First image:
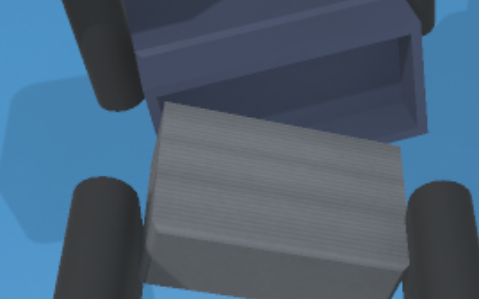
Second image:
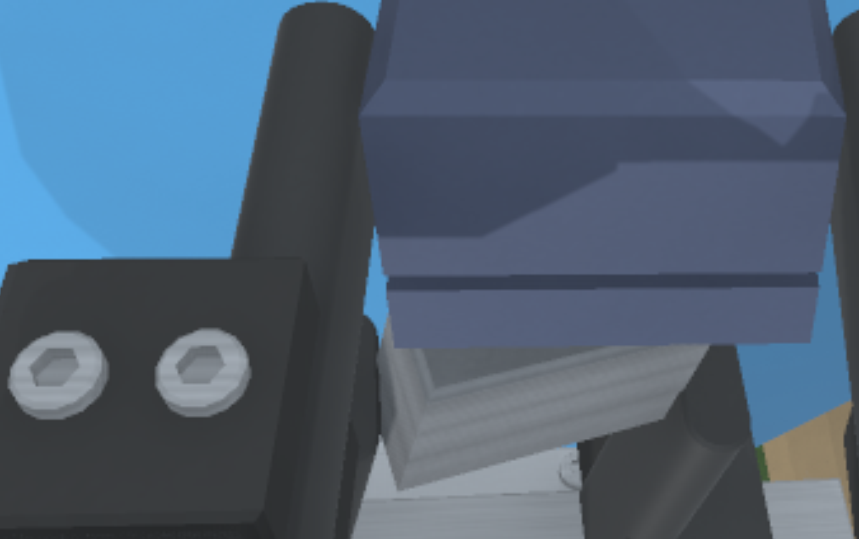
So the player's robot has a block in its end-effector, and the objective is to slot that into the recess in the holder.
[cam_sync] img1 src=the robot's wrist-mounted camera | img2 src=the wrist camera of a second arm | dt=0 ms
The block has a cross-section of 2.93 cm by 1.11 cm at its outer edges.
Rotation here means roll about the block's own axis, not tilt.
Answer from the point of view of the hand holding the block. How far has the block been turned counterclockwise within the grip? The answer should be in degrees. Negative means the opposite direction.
-14

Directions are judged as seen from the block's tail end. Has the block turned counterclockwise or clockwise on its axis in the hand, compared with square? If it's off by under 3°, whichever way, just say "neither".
clockwise

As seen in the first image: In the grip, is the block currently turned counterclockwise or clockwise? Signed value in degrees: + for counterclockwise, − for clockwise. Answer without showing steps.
-14
